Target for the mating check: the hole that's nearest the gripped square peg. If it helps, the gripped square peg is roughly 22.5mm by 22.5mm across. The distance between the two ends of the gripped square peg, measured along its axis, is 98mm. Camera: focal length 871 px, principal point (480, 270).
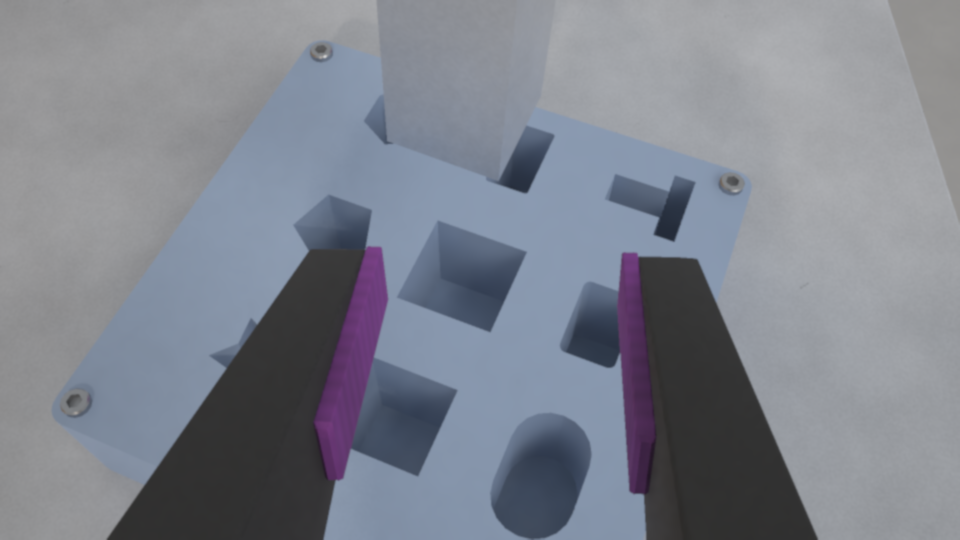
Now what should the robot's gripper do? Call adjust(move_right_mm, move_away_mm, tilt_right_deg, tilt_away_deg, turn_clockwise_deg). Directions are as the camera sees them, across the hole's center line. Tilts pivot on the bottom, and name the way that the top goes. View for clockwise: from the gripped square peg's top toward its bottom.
adjust(-0.8, 0.3, -2, 1, 0)

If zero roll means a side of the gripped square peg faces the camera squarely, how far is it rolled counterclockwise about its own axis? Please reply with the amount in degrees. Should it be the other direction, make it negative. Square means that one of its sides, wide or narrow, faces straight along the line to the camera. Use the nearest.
-21
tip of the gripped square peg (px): (465, 118)
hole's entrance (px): (462, 274)
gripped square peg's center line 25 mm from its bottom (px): (470, 20)
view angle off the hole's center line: 31 degrees
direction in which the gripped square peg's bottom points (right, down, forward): [-0.04, 0.50, 0.86]
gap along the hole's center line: 59 mm
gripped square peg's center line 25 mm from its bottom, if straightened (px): (465, 18)
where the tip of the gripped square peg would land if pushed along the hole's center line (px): (466, 275)
